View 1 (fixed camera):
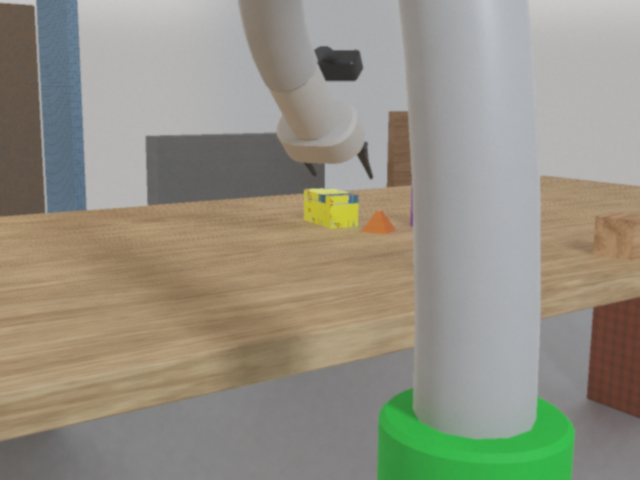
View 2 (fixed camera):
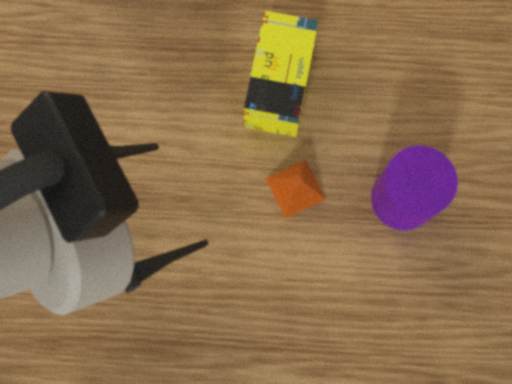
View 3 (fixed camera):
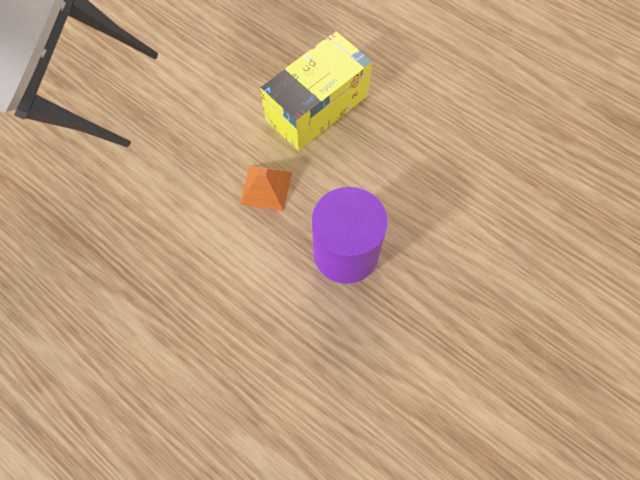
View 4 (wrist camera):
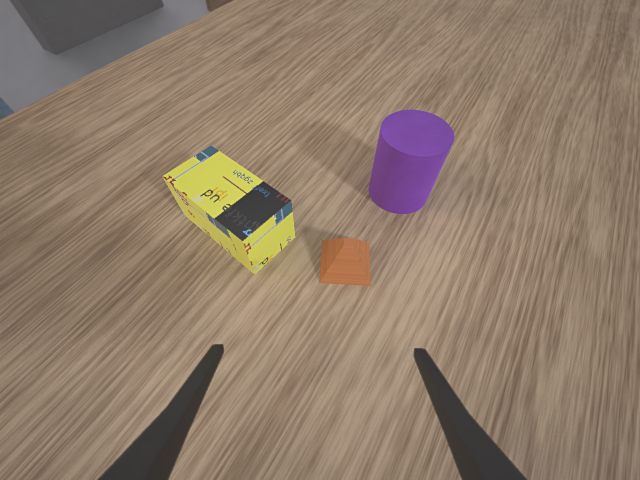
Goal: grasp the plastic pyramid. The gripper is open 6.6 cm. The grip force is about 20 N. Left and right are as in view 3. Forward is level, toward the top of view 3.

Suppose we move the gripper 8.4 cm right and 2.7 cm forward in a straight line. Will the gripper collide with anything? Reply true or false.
false
